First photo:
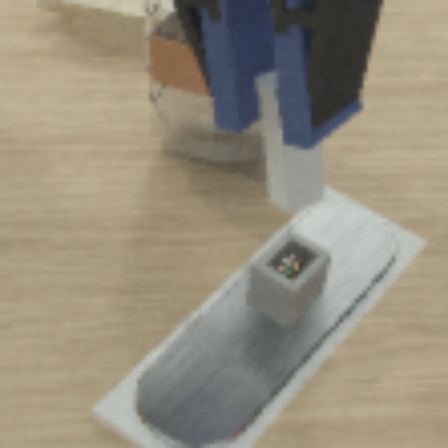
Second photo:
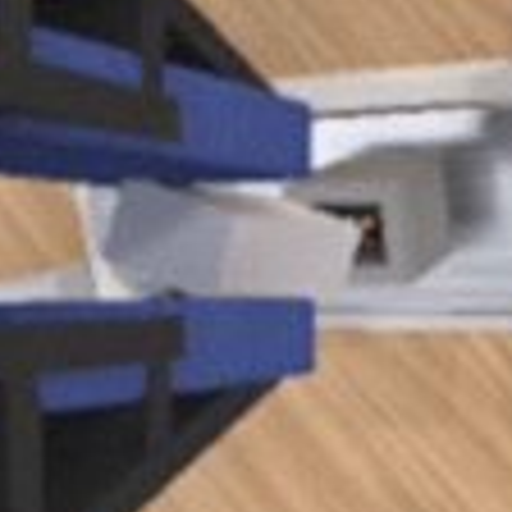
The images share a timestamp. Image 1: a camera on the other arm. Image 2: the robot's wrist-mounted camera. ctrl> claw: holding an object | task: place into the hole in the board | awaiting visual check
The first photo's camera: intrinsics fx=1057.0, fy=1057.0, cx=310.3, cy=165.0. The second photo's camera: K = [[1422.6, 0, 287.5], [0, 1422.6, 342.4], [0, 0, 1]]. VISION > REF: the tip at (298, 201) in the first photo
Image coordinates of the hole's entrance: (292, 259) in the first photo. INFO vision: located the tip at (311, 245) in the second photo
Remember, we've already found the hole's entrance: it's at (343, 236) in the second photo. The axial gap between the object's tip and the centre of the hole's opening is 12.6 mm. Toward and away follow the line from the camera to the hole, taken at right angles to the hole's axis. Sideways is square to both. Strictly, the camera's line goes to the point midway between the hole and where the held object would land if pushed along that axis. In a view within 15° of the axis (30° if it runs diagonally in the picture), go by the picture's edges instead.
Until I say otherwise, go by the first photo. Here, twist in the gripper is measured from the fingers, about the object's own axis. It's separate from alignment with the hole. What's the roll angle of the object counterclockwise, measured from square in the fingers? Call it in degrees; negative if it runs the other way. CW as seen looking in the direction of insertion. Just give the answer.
-20.5
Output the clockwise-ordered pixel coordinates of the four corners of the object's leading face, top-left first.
(270, 203), (307, 187), (326, 199), (289, 215)
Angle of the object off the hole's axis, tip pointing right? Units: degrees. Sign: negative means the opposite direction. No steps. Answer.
13.1
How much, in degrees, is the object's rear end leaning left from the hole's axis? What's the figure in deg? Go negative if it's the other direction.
13.1
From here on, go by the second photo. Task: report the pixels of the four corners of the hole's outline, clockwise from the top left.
(299, 205), (380, 202), (389, 268), (308, 268)
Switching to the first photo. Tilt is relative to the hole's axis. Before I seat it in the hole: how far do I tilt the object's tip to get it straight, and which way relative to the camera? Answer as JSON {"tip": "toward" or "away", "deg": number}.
{"tip": "away", "deg": 12.3}
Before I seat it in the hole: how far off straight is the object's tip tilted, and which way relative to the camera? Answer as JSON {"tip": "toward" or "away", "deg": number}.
{"tip": "toward", "deg": 12.3}
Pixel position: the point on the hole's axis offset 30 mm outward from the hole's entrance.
(311, 150)
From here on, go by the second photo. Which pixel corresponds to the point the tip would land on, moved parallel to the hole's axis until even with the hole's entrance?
(368, 211)
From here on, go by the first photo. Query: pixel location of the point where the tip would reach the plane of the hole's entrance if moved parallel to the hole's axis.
(290, 244)
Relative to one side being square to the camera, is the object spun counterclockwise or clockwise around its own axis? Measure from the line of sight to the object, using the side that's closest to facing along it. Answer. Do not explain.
counterclockwise
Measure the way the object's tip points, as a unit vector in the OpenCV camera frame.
[0.07, 0.87, 0.48]
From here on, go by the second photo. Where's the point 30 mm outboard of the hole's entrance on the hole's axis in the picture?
(190, 330)
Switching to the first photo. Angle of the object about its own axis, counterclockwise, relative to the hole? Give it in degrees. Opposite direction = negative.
-20.5
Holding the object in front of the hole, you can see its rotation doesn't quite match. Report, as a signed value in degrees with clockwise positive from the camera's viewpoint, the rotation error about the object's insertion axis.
+20.5 degrees
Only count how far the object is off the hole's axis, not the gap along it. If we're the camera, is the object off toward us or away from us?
away from us
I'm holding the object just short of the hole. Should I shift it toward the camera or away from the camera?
I should shift it toward the camera.
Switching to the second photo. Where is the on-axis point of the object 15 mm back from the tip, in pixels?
(239, 241)
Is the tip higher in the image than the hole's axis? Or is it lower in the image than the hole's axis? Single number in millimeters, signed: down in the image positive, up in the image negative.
-0.9
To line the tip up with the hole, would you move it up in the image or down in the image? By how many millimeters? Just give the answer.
0.9 mm down
